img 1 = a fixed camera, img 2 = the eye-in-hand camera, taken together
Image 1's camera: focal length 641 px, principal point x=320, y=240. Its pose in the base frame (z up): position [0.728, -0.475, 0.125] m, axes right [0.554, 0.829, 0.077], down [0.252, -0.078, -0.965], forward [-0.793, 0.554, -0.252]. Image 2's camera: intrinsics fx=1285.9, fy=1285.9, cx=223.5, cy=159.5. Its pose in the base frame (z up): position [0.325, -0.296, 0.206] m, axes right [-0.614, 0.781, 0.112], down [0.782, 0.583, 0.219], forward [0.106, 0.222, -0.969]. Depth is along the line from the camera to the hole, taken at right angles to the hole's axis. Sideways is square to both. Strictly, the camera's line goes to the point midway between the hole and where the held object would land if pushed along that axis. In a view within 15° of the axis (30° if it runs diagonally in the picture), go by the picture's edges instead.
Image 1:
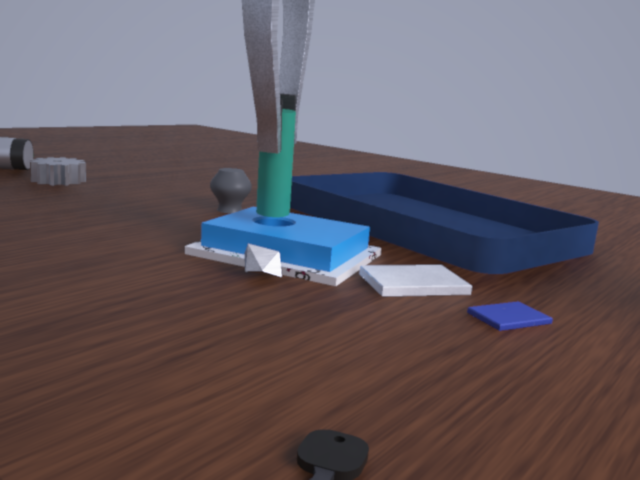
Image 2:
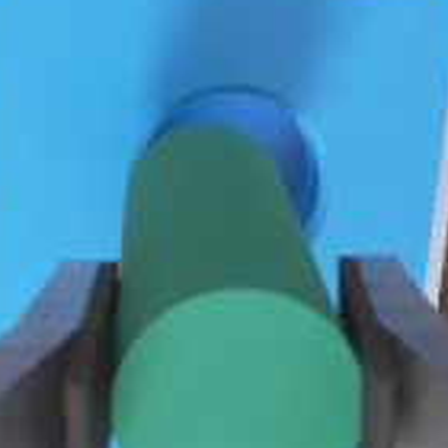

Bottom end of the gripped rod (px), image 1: x=272, y=212
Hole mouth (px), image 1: x=274, y=221
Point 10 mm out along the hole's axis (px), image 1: x=275, y=207
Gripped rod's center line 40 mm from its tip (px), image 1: x=276, y=155
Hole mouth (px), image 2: x=230, y=186
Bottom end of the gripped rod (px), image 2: x=204, y=202
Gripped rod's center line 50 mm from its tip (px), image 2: x=225, y=328
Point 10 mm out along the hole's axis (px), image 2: x=238, y=203
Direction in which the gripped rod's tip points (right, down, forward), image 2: [-0.06, -0.24, 0.97]
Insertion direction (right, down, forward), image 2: [-0.11, -0.22, 0.97]
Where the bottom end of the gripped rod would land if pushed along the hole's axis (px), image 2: x=200, y=190
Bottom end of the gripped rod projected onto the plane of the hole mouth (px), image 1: x=272, y=222
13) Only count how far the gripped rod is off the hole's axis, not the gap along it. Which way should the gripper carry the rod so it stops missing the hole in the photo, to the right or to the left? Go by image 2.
It should carry it to the right.
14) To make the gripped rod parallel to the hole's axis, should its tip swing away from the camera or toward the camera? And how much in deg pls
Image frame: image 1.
Toward, 3°
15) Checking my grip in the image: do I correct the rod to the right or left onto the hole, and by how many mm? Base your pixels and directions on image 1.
Right, 1.3 mm
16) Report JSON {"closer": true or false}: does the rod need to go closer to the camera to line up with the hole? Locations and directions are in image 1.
{"closer": false}
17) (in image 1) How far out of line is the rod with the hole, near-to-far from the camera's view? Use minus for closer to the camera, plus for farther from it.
-4.4 mm
